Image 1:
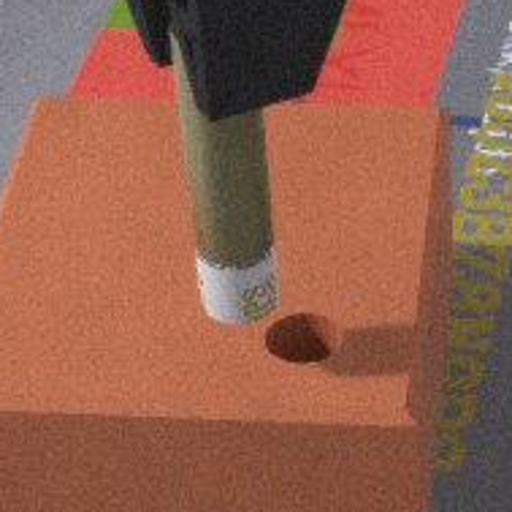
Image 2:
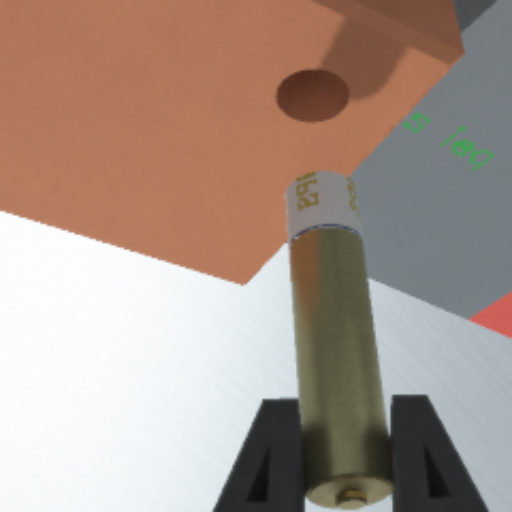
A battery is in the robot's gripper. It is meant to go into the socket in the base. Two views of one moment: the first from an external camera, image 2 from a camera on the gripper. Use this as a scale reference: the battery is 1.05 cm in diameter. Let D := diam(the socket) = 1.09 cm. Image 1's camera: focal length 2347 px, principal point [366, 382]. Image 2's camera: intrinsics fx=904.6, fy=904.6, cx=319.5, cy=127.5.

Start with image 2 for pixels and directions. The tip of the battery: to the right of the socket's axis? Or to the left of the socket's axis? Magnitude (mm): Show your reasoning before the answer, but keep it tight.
Tip at [320, 191], socket at [312, 96]
Gap along the axis ≈ 10.6 mm
Pushed straight in, it lands at [317, 139]
Its miss has a component of 3.1 px right
Scale that way ≈ 6.6 px/mm
Offset = 3.1 / 6.6 = 0.5 mm
Answer: Right, 0.5 mm
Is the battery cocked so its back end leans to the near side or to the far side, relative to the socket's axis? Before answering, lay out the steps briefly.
Tip at [320, 191]
30 mm back along its center line: [339, 380]
If it were straight, that would be at [329, 376]
The difference has a component of 4.6 px to the far side
At about 3.98 px/mm, that's 4.6 / 3.98 = 1.2 mm
Its back end leans asin(1.2 / 30) = 2° that way, so its tip points to the near side
Answer: Far side
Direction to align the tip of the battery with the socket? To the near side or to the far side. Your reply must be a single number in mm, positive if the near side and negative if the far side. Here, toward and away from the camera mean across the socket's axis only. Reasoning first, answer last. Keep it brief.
Image 2: tip at [320, 191], socket at [312, 96]
Image 1: tip at [240, 300], socket at [303, 337]
Let g be the gap along the axis, d the offset away from image 2's camera, and s the offset to the right in image 2
s ≈ 0.5 mm
In image 2 it looks 14.0 mm out along the axis: 0.69 g + 0.72 d = 14.0
In image 1 it looks 5.5 mm out along the axis: 0.78 g - 0.27 d - 0.57 s = 5.5
Solving: g = 10.6 mm, d = 9.3 mm
Answer: 9.3
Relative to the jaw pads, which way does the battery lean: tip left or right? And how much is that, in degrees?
Left, 4 degrees
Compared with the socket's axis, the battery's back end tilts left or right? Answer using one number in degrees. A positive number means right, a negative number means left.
2
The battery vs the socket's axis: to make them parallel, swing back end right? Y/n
No
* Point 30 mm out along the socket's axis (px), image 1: [294, 157]
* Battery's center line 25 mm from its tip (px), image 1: [225, 150]
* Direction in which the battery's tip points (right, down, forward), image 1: [0.04, 0.73, 0.68]
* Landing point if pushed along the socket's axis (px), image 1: [245, 361]
